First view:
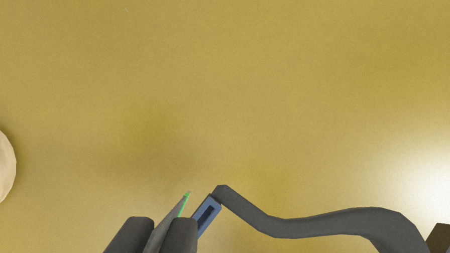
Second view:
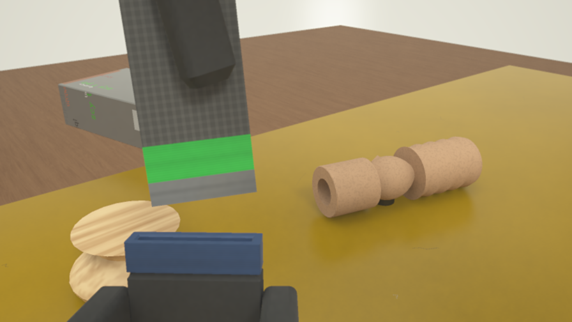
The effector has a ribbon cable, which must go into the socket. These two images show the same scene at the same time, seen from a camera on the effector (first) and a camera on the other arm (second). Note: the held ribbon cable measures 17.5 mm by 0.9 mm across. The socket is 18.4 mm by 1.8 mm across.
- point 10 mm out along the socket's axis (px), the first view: (189, 239)
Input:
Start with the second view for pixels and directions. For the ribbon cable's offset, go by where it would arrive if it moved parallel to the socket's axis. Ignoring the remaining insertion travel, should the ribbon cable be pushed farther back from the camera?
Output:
No.
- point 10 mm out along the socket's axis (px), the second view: (191, 177)
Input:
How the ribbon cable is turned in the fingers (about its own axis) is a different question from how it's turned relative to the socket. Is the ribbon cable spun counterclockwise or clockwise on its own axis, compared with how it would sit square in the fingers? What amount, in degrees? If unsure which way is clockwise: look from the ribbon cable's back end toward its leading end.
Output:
clockwise, 23.8 degrees
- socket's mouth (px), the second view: (194, 237)
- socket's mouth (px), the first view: (191, 233)
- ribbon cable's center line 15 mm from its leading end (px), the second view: (193, 109)
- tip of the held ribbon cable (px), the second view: (205, 198)
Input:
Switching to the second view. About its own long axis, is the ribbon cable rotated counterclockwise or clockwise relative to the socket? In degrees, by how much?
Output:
counterclockwise, 13.8 degrees
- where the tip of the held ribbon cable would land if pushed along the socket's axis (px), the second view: (206, 225)
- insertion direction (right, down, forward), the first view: [-0.03, 0.11, 0.99]
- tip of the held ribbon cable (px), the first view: (176, 220)
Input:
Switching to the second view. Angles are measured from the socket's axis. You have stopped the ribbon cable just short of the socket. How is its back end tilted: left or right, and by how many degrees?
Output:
Left, 4.9°
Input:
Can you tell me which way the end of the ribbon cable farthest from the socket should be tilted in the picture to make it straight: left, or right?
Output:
Right
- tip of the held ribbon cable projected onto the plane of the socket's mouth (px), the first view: (177, 218)
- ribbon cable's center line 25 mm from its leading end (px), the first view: (157, 246)
